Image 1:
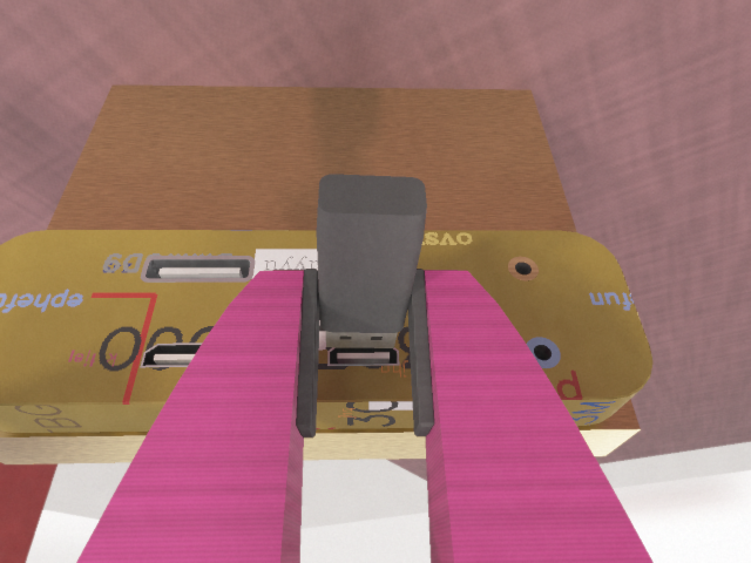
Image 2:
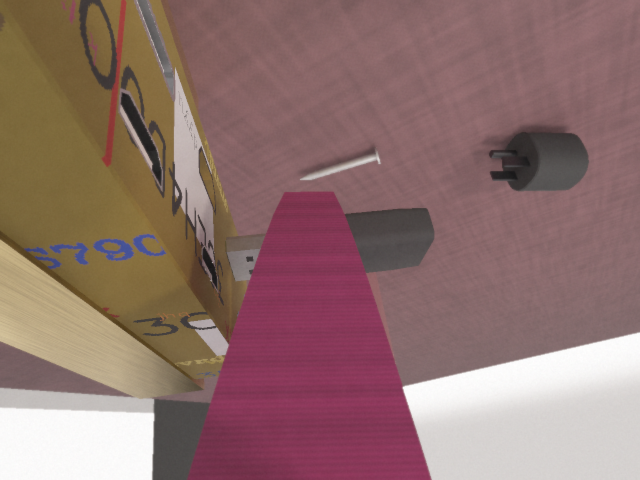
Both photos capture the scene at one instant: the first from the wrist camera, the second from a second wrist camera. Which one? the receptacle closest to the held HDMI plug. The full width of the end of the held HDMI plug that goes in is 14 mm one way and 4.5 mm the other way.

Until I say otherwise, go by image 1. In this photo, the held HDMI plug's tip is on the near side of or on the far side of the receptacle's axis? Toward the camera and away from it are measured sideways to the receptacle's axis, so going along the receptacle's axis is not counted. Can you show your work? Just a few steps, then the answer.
Image 1: leading end at x=360, y=338, receptacle at x=363, y=353
Image 2: leading end at x=229, y=258, receptacle at x=210, y=267
Let g be the gap along the axis, d the offset away from image 1's camera, and s the offset to the right in image 1
s ≈ -0.7 mm
In image 1 it looks 3.1 mm out along the axis: 0.46 g + 0.89 d + 0.01 s = 3.1
In image 2 it looks 4.1 mm out along the axis: 0.98 g + 0.08 d + 0.16 s = 4.1
Solving: g = 4.2 mm, d = 1.3 mm
Answer: Far side
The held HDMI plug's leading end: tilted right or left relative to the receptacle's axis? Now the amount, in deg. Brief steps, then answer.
Leading end at x=360, y=338
30 mm back along its center line: x=368, y=246
If it were straight, that would be at x=360, y=246
The difference has a component of 8.0 px right
At about 6.26 px/mm, that's 8.0 / 6.26 = 1.3 mm
Its rear end leans asin(1.3 / 30) = 2° that way, so its leading end points left
Answer: 2 deg left
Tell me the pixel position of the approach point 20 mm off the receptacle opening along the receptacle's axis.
x=364, y=302
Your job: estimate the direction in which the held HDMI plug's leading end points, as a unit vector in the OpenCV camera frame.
[-0.07, 0.56, 0.82]
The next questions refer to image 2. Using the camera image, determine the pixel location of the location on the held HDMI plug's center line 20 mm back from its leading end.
x=324, y=248
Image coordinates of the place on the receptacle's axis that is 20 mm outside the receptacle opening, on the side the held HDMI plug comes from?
x=305, y=255
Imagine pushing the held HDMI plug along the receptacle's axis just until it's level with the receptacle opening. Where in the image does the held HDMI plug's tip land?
x=209, y=260
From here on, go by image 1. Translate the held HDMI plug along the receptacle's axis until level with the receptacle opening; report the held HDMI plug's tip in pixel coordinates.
x=360, y=348
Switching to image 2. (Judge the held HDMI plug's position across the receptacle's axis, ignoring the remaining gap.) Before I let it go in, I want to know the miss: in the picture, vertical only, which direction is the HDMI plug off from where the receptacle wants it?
Up
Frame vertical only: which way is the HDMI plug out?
Toward the top
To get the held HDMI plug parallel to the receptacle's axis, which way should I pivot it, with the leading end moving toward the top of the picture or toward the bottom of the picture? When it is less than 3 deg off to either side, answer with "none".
none
